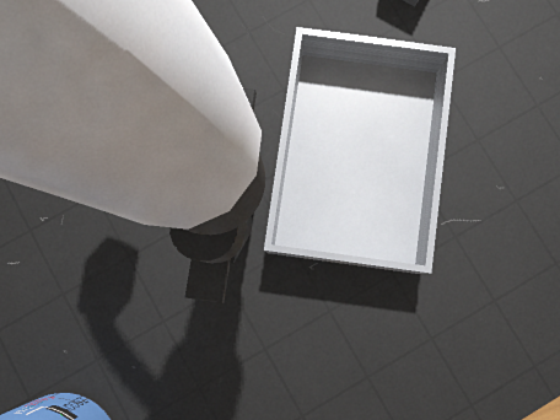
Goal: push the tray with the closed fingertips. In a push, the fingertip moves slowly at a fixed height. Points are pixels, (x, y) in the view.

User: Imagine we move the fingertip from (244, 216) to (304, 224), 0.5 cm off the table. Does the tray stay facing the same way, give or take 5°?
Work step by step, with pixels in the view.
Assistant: In the view, it goes mostly right.
The center of mass is at (358, 155).
The push's line passes below the center of mass.
Pushing right, below the center of mass, turns it counterclockwise.
Answer: No
